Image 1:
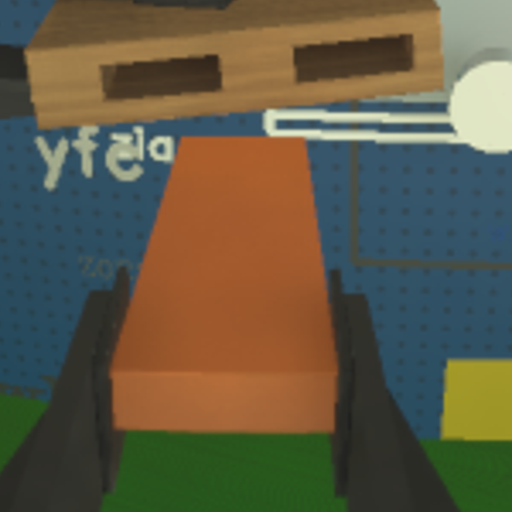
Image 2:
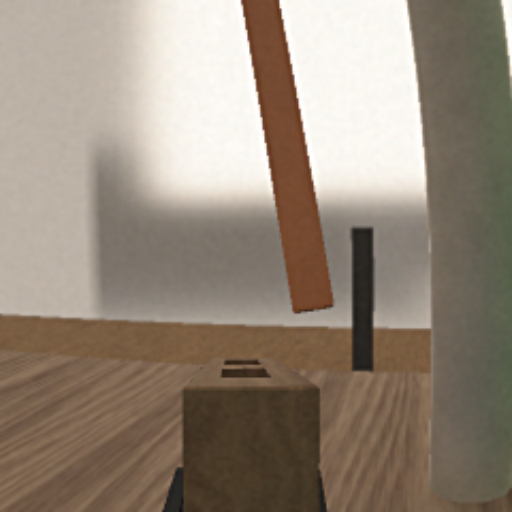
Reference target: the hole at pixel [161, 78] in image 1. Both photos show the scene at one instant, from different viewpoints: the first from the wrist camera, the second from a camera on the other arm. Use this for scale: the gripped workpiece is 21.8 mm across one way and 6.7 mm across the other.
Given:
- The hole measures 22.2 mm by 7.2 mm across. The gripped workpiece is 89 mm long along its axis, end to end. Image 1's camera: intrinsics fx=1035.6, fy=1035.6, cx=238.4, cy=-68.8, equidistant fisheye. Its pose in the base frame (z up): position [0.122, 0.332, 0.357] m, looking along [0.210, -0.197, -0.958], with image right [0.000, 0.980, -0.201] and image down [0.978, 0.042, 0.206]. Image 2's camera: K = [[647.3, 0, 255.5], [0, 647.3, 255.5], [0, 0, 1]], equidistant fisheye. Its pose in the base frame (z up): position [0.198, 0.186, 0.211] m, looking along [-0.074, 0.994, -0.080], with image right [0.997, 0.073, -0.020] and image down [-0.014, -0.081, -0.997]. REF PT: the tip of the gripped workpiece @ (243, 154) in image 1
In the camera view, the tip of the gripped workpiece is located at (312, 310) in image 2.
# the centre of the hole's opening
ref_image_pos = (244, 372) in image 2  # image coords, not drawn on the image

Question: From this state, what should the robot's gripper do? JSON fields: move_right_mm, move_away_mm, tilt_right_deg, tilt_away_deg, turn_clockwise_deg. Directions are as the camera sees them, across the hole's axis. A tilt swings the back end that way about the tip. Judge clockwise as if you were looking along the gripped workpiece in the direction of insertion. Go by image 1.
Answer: {"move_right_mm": -16.2, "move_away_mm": -9.0, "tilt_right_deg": 2, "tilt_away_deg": 8, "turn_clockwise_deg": -6}
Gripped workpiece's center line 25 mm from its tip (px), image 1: (239, 198)
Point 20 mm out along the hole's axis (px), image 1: (151, 119)
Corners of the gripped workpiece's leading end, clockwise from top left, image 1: (182, 135), (304, 136), (304, 172), (182, 171)
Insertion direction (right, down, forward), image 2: [0.01, 0.99, -0.12]
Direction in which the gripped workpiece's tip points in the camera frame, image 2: [0.15, 0.98, -0.11]
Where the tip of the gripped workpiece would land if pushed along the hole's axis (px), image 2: (313, 366)
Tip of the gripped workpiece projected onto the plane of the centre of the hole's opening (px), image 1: (243, 132)
